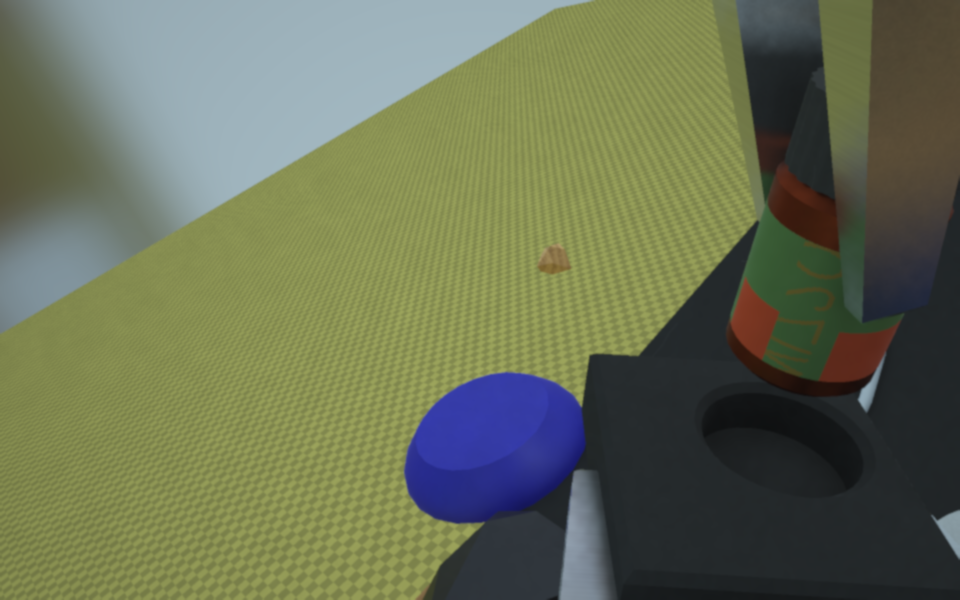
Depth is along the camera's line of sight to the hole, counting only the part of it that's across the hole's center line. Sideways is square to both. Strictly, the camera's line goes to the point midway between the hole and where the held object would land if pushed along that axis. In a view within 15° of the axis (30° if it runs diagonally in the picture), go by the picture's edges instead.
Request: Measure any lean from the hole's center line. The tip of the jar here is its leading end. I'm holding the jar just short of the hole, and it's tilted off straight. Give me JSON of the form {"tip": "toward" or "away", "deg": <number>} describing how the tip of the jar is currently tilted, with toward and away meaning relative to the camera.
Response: {"tip": "away", "deg": 4}

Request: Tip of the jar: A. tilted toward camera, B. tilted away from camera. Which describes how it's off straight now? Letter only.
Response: B

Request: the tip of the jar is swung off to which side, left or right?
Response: left

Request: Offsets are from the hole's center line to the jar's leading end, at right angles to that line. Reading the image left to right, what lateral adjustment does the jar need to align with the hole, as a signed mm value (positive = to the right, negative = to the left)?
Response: +1.9 mm

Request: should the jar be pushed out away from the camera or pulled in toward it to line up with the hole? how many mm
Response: pushed out away from the camera, 1.6 mm

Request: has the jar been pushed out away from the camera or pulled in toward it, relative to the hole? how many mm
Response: pulled in toward the camera, 1.6 mm
